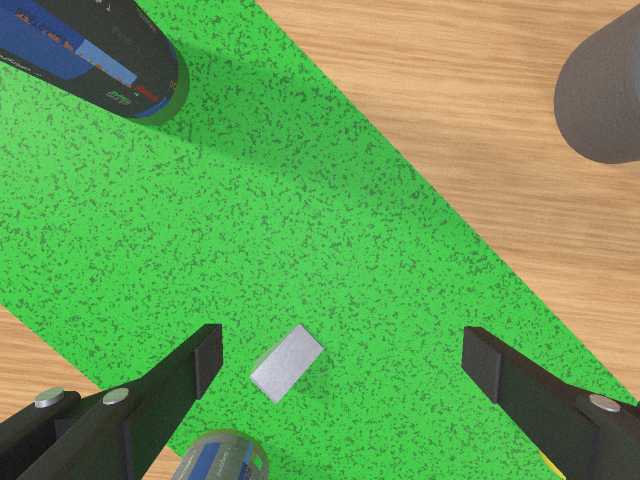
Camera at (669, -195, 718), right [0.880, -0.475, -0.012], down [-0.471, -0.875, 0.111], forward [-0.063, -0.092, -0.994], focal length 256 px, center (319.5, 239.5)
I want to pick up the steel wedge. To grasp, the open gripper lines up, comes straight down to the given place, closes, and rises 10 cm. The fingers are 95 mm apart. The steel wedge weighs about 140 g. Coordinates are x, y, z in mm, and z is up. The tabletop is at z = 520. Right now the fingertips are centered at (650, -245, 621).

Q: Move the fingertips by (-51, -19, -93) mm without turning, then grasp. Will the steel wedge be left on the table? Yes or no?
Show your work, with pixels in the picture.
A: Open fingertips: (225, 332) and (347, 333)
Their height above the table: 8 mm
Way in: clear.
The fingers overlap it by 4 mm from their tips.
They meet a corner or a slope.
That's too steep for friction to hold.
Answer: Yes

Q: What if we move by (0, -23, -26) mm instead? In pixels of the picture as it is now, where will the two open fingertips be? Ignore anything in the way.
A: (265, 354) and (453, 357)

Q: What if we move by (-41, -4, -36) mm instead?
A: (187, 350) and (360, 352)
